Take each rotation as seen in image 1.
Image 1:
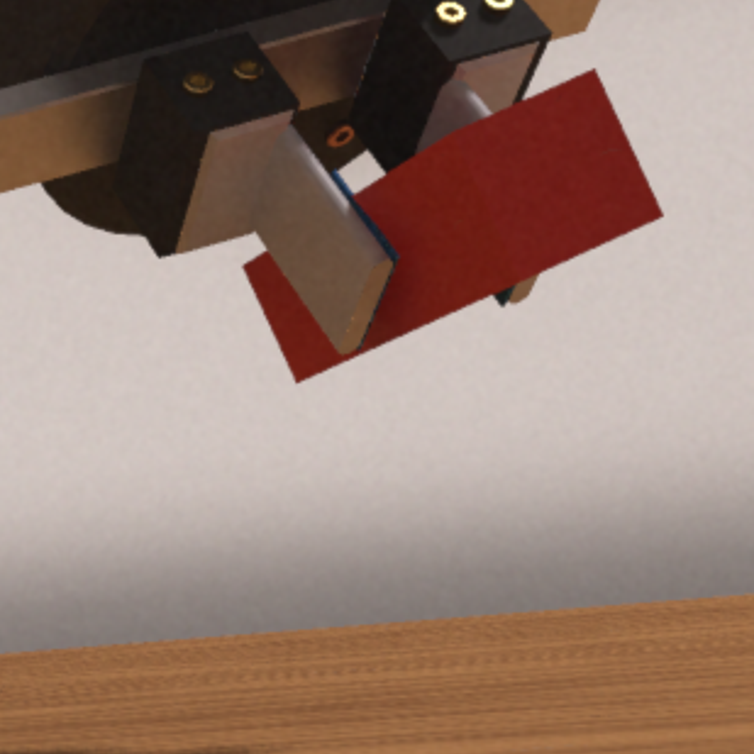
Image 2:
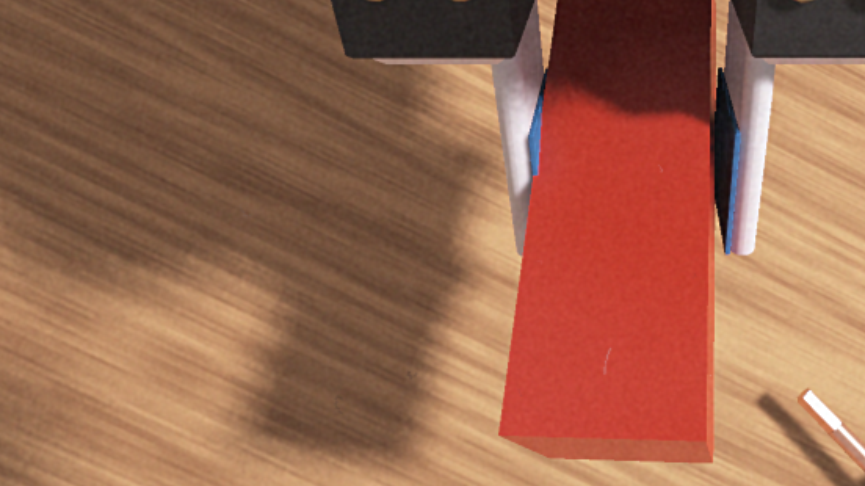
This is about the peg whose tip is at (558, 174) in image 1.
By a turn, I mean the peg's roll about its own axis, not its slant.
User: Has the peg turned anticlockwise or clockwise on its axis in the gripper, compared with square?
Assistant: Anticlockwise
